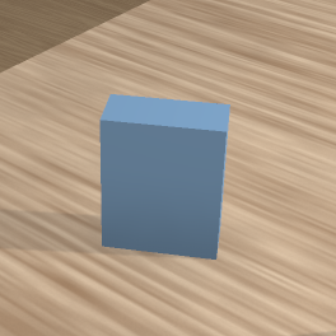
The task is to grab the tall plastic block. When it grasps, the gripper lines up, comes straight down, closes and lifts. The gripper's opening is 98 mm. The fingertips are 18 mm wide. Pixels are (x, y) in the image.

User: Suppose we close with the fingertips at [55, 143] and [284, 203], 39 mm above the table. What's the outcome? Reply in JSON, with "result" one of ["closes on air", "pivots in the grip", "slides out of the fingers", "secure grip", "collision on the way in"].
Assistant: {"result": "secure grip"}
